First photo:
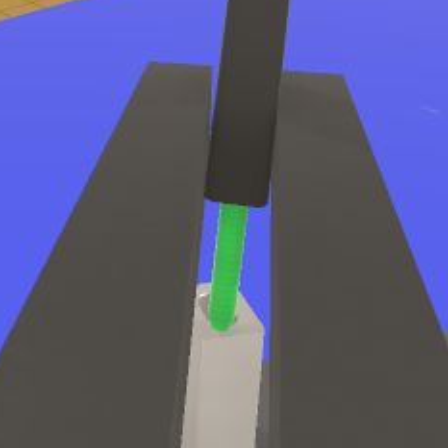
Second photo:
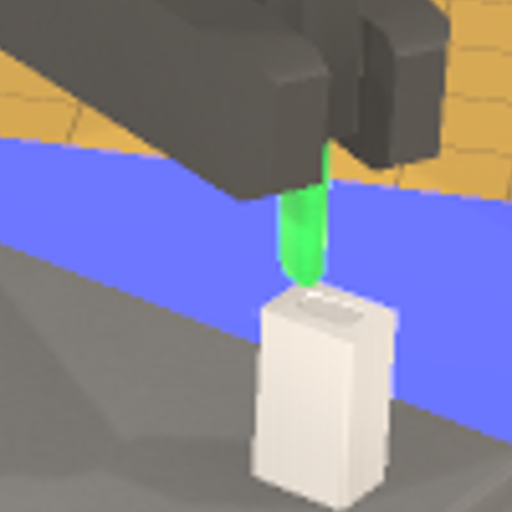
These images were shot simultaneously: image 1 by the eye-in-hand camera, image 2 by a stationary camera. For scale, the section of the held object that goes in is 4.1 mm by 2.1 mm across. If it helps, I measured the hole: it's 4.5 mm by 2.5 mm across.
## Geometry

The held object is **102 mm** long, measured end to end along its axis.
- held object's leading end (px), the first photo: (220, 320)
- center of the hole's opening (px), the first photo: (217, 308)
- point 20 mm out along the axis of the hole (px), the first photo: (233, 85)
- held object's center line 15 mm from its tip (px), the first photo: (240, 149)
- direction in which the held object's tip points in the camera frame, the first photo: [-0.08, 0.96, 0.27]
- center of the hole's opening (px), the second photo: (329, 310)
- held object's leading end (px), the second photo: (301, 275)
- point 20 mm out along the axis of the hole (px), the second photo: (347, 40)
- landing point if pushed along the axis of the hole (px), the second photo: (300, 289)
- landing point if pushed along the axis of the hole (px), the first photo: (219, 332)
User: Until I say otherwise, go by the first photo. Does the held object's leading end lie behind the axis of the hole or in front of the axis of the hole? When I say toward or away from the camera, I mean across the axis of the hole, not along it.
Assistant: in front
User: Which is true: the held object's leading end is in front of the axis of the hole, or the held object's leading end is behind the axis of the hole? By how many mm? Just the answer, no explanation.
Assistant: 3 mm in front
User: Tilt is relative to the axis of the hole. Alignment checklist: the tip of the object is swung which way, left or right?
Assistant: left
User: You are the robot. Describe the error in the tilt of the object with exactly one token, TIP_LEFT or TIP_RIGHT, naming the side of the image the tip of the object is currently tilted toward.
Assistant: TIP_LEFT
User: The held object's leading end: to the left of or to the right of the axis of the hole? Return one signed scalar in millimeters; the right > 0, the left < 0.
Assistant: 0
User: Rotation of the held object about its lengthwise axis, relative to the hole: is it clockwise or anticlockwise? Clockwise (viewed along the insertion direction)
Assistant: clockwise
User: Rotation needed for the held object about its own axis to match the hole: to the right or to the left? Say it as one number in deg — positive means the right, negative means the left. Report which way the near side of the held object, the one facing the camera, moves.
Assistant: 24
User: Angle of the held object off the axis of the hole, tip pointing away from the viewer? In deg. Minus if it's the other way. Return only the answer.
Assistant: -1
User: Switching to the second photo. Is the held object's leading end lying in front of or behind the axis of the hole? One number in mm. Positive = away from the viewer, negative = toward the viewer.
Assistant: 2
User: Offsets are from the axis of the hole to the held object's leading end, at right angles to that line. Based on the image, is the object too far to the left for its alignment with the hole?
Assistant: Yes
